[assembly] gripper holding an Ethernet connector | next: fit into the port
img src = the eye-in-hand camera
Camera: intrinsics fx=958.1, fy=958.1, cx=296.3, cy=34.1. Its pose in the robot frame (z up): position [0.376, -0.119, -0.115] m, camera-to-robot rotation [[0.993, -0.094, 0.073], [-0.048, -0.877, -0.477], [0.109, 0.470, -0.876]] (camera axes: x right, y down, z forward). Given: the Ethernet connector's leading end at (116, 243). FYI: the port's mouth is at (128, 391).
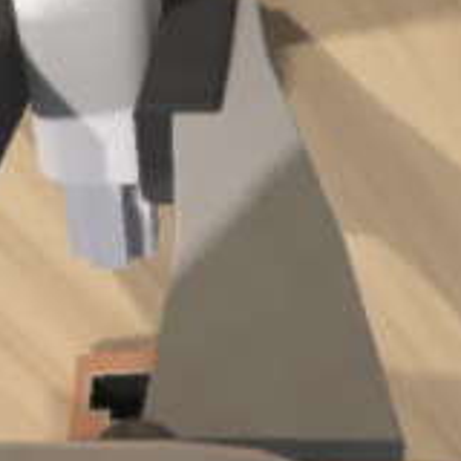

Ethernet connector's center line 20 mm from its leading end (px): (103, 127)
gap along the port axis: 29.3 mm
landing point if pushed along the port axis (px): (126, 387)
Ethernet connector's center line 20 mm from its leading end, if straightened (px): (109, 127)
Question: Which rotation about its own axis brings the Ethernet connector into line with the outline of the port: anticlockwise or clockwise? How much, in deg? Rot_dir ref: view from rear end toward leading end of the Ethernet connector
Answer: 6° anticlockwise
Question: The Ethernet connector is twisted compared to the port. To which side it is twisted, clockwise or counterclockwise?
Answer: Clockwise
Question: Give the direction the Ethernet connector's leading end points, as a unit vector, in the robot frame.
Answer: [-0.05, -1.00, 0.00]
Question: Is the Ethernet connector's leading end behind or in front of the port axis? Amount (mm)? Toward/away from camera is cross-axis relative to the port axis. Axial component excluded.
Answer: 0.8 mm behind
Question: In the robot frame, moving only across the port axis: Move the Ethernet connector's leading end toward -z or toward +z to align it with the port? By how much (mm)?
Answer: 0.8 mm +z
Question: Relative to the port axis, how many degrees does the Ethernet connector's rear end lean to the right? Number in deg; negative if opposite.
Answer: -2
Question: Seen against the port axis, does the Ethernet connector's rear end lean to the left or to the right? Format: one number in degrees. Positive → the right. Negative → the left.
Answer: -2
